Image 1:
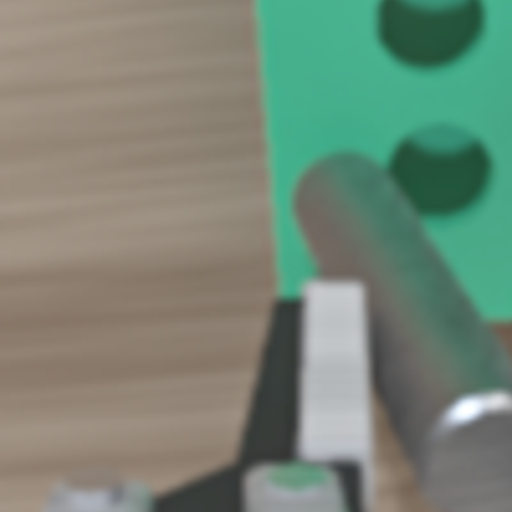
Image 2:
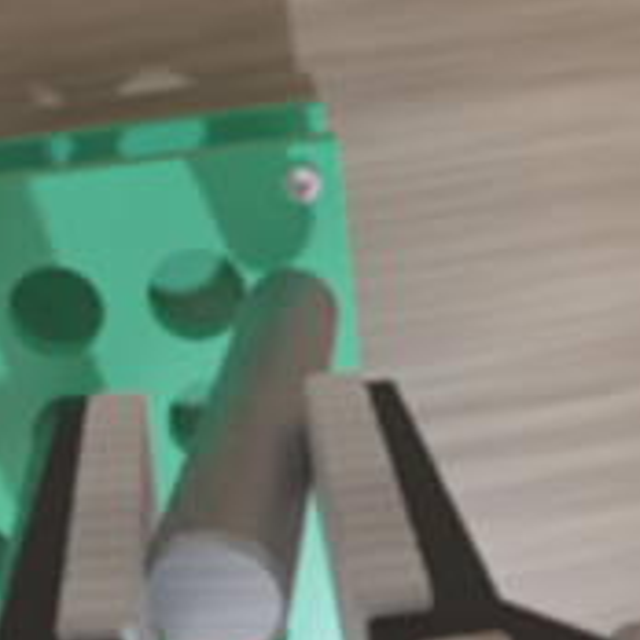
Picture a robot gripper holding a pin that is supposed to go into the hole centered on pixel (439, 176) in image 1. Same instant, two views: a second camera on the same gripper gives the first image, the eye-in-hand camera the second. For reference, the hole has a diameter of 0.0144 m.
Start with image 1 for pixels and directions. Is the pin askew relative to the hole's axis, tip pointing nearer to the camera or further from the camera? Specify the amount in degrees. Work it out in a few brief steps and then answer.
Tip at x=342, y=198
50 mm back along its center line: x=435, y=364
If it were straight, that would be at x=353, y=343
The difference has a component of 37.9 px further from the camera
At about 9.48 px/mm, that's 37.9 / 9.48 = 4.0 mm
Its rear end leans asin(4.0 / 50) = 5° that way, so its tip points nearer to the camera
Answer: 5 degrees nearer
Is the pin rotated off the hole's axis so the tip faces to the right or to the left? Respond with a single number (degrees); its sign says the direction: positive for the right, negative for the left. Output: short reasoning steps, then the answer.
Tip at x=342, y=198
50 mm back along its center line: x=435, y=364
If it were straight, that would be at x=353, y=343
The difference has a component of 76.1 px to the right
At about 10.2 px/mm, that's 76.1 / 10.2 = 7.5 mm
Its rear end leans asin(7.5 / 50) = 9° that way, so its tip points to the left
Answer: -9
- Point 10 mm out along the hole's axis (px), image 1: x=446, y=198
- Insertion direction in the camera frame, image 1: [0.11, -0.26, 0.96]
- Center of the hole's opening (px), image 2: x=196, y=295
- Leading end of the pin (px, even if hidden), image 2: x=292, y=311
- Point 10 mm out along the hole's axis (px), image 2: x=196, y=322
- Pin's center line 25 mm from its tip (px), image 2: x=272, y=383
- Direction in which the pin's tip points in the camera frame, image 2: [0.14, -0.26, 0.96]
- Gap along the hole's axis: 8.7 mm
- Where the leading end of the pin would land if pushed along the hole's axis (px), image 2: x=287, y=287
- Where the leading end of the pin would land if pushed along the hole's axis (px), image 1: x=340, y=180
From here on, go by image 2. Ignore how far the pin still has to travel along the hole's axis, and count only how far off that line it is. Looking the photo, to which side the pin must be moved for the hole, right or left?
Left
